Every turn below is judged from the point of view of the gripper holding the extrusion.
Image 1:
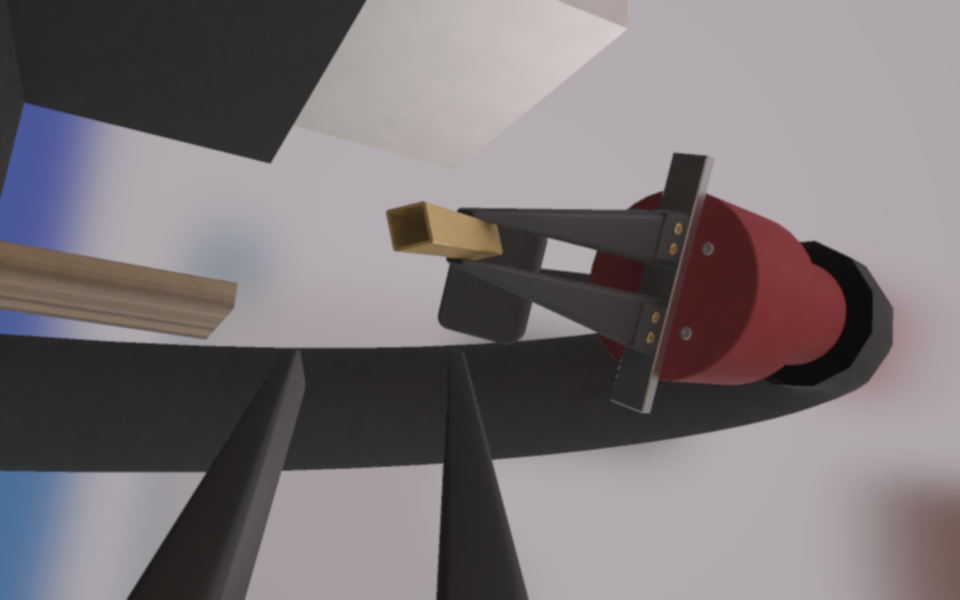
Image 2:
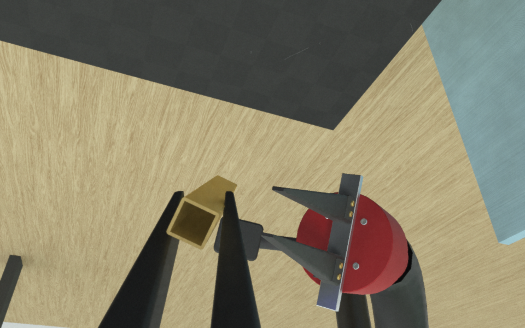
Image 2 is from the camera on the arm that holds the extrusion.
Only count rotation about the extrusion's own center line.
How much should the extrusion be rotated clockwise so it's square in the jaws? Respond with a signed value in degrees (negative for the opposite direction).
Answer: -25
